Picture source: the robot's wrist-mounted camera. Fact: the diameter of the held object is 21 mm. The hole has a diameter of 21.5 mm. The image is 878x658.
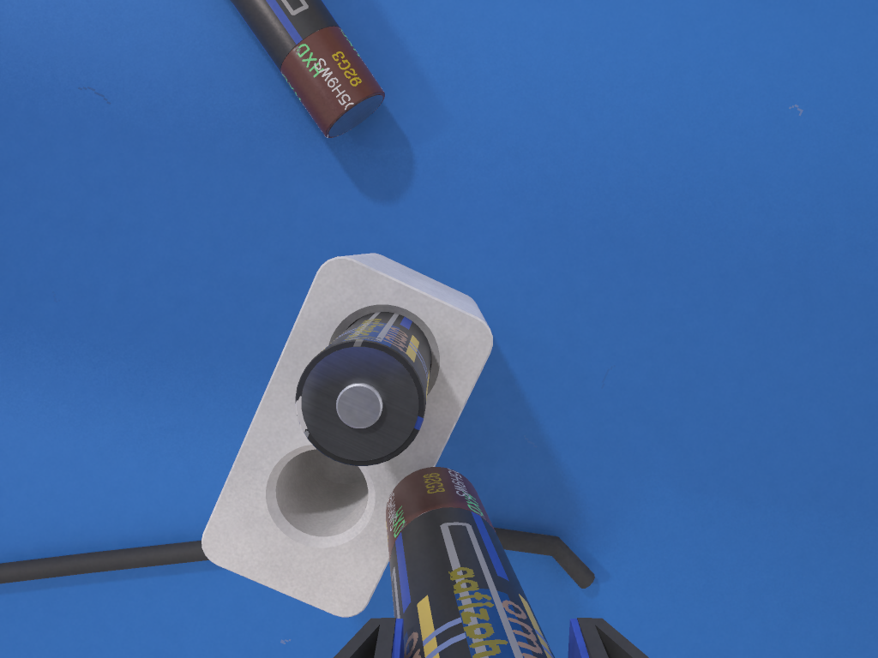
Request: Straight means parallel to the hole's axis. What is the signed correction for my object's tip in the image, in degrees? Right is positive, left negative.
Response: 7°
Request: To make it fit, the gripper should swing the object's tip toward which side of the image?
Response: Right
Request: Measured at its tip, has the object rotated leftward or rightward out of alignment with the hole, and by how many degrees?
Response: Leftward, 7°
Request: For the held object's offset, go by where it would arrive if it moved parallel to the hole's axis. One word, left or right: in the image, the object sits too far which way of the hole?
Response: right
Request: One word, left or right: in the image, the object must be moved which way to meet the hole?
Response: left
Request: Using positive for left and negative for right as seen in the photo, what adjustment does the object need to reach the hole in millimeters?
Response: +25.4 mm
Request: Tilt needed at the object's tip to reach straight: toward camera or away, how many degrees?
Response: Toward, 2°
